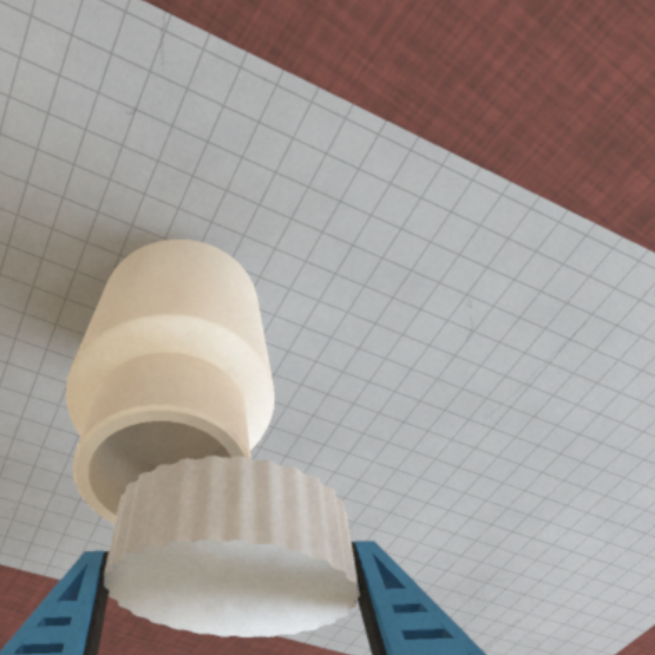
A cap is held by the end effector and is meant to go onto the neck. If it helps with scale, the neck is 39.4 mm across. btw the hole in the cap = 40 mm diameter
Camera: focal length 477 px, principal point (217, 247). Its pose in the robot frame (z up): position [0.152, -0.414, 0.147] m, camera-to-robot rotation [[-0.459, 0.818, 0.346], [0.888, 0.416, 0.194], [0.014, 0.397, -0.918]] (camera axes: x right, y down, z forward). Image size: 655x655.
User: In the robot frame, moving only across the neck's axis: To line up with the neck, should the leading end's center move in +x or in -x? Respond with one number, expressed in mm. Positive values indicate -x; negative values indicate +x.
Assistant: -7

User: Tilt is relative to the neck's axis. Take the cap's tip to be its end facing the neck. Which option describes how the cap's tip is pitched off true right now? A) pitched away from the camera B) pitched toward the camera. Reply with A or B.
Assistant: B

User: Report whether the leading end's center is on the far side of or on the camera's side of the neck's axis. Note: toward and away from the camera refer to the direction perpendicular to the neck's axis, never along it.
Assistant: camera's side

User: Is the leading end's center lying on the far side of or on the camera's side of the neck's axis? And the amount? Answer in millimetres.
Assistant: 1 mm to the camera's side

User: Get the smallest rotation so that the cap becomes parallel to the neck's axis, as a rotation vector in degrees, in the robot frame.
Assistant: [3, -13, 0]

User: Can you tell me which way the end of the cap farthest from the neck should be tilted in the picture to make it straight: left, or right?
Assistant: Right

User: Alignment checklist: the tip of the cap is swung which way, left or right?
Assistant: right

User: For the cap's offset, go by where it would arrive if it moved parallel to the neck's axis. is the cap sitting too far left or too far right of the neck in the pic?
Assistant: too far right

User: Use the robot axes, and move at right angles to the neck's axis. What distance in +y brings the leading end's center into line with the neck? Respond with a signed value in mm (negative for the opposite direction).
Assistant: -13

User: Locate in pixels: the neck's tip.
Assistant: (162, 477)

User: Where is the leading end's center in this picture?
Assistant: (231, 517)

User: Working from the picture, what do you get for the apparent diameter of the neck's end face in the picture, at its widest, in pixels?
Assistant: 172

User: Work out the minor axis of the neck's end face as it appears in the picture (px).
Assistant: 125

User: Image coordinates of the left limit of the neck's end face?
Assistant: (75, 476)

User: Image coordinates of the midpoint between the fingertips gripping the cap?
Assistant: (229, 555)

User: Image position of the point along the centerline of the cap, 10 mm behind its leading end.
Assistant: (230, 574)

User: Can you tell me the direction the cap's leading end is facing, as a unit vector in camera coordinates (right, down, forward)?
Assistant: [0.05, -0.59, 0.80]

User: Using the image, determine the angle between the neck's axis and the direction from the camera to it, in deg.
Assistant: 49.3

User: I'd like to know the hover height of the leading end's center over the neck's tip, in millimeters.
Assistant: 10

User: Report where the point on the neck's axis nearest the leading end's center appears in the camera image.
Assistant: (157, 521)

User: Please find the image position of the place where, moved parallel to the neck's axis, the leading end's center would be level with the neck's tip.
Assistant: (229, 474)

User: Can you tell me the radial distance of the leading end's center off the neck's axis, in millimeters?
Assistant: 15
